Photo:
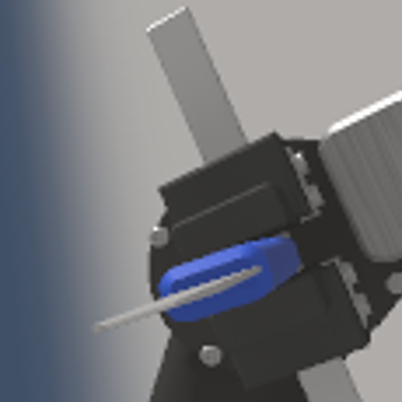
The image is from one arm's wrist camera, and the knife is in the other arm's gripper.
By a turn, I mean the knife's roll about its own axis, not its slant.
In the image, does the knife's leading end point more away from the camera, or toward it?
Toward

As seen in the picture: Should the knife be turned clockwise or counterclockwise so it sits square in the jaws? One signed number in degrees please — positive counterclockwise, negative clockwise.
4.9

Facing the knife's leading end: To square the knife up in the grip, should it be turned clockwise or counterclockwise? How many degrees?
4.9 degrees counterclockwise
